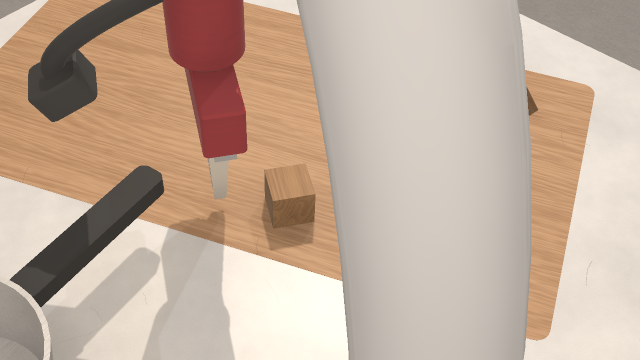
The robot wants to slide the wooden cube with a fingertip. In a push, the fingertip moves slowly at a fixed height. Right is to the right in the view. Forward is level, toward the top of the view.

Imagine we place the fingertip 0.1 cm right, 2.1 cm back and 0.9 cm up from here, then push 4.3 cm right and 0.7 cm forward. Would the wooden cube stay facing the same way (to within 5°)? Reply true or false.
false
